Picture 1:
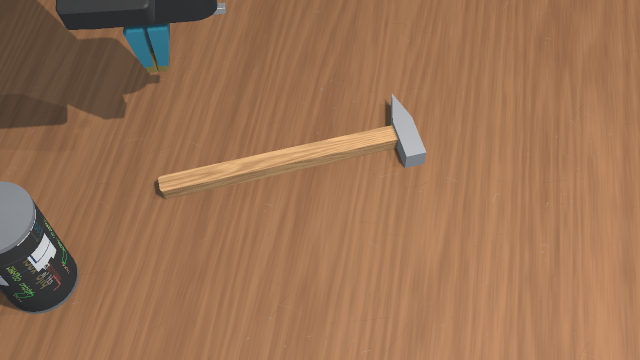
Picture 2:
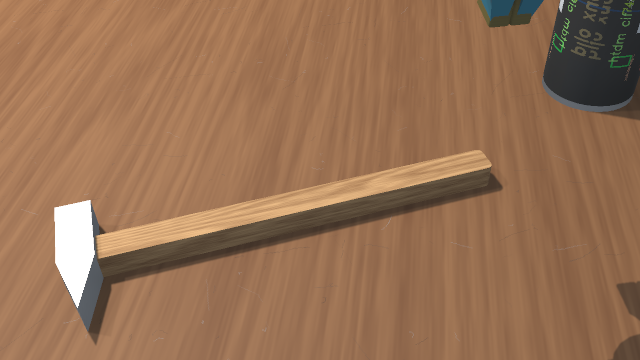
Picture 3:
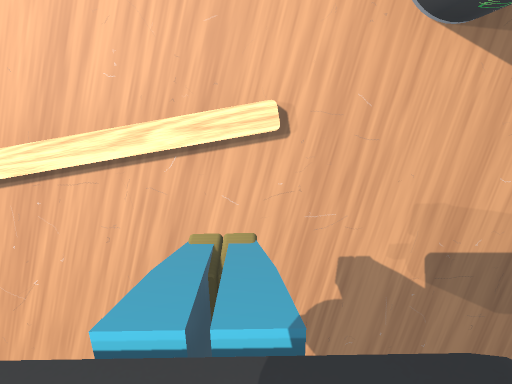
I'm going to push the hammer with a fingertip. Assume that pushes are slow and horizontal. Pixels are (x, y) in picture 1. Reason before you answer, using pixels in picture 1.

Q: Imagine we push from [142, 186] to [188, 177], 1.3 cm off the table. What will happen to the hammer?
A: Center of mass: [384, 139]
Looking along the push, its line passes 0.2 cm right of the center of mass.
That leaves almost no lever to turn it.
Answer: It slides along with almost no turn.
